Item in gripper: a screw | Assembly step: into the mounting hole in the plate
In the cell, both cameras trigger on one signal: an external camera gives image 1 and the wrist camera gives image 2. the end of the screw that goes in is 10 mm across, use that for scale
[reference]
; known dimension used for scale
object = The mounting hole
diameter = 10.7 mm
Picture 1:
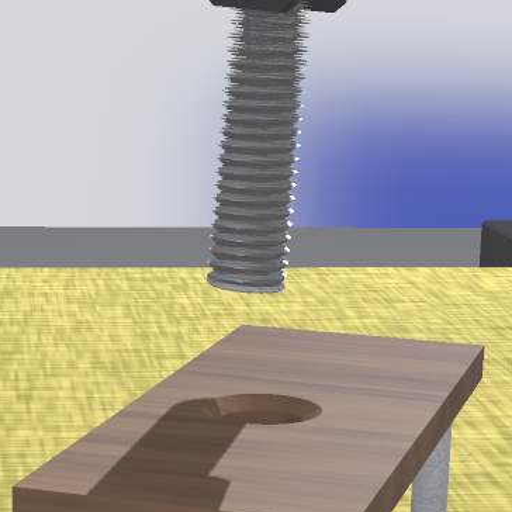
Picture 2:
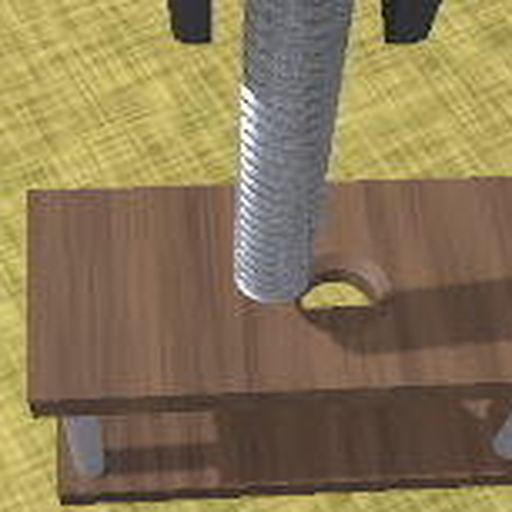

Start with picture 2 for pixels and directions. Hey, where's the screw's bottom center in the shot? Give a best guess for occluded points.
[272, 274]

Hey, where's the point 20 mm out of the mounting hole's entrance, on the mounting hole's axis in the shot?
[371, 187]

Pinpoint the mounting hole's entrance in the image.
[342, 293]

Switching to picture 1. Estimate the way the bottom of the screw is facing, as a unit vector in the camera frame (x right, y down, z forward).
[-0.09, 0.96, 0.26]

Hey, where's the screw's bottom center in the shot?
[245, 285]

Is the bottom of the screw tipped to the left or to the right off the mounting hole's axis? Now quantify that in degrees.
Left, 4°

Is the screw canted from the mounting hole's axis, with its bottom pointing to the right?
No

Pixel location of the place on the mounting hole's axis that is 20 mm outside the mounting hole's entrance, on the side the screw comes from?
[267, 239]

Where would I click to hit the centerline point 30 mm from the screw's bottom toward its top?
[268, 36]

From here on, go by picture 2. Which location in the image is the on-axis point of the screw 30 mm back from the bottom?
[293, 49]

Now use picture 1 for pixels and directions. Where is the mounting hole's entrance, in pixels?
[262, 408]

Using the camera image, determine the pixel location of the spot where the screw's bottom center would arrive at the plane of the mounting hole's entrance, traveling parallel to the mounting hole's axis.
[243, 381]

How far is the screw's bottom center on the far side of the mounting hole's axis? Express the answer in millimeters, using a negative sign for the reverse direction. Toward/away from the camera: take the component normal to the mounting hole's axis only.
13

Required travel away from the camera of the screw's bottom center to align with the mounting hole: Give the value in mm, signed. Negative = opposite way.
-13

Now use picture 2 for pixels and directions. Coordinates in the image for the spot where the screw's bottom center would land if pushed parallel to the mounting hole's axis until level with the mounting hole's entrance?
[263, 331]

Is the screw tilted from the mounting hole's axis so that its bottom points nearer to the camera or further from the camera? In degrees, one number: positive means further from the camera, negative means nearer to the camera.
-3

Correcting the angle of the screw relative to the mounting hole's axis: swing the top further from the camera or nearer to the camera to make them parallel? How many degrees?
Nearer, 3°
